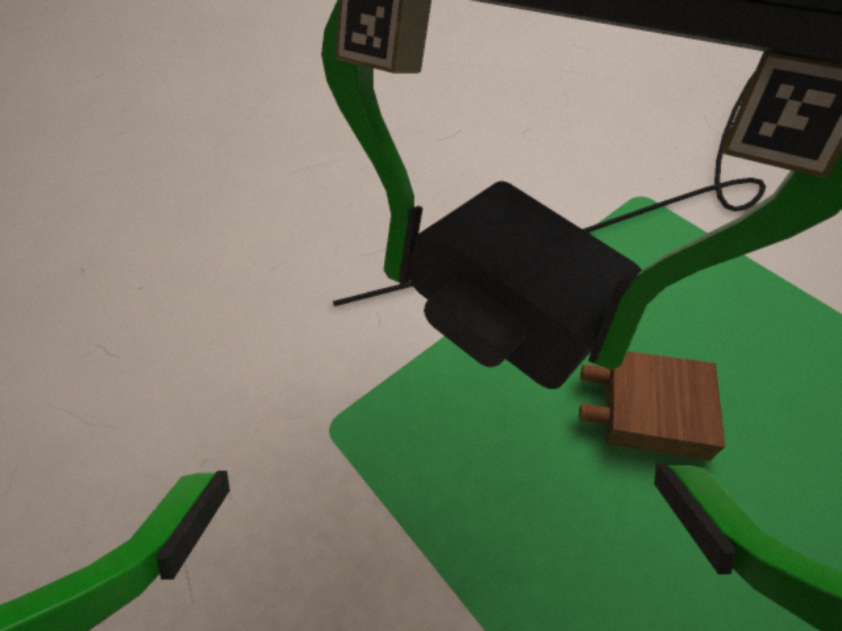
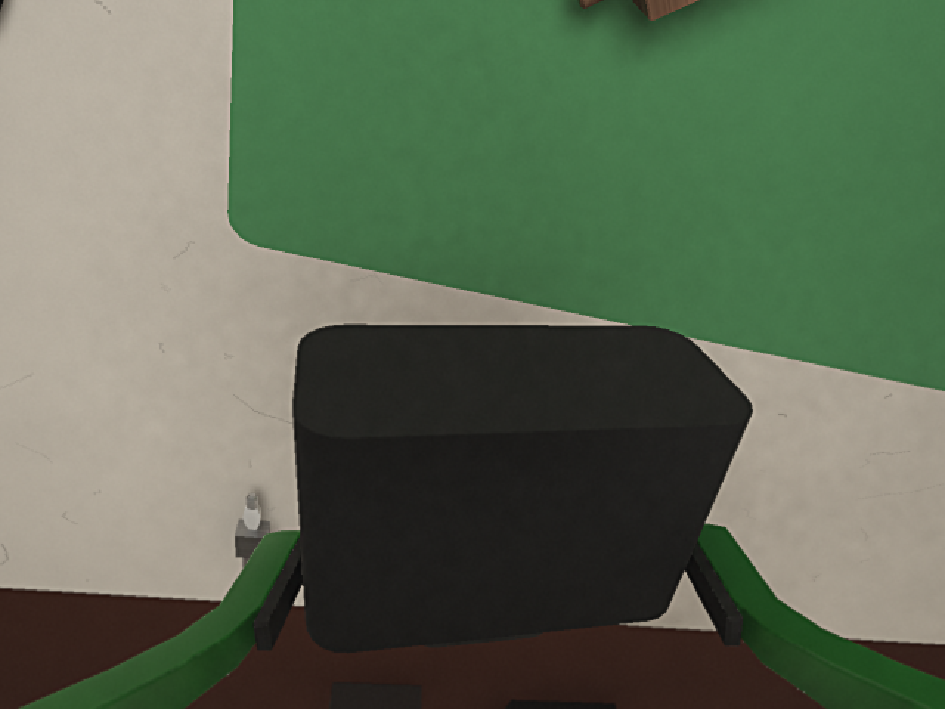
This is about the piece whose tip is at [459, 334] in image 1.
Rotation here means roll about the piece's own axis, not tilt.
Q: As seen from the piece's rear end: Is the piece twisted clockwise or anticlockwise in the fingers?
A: Anticlockwise
